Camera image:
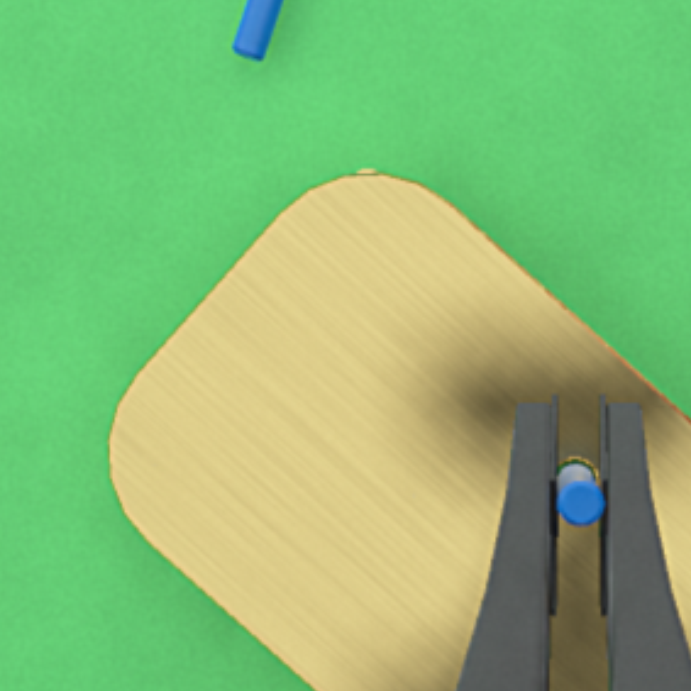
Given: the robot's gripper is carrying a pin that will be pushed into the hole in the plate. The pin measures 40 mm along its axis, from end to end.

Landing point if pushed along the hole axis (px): [575, 478]
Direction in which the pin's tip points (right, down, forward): [-0.01, -0.04, 1.00]
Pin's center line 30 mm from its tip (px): [579, 497]

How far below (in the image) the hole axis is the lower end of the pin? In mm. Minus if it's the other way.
-0.4

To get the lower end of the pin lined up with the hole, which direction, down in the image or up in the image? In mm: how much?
Down, 0.4 mm
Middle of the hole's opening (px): [575, 481]
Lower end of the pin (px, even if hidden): [575, 482]
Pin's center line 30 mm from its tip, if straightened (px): [577, 497]
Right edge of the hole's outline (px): [597, 481]

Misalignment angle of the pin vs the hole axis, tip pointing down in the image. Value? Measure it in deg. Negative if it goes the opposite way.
0.0

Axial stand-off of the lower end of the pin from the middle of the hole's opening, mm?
Can't tell exactly from nearly end-on: roughly 6 to 27 mm. A look from the side would settle it.
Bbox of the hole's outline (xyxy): [552, 459, 597, 503]
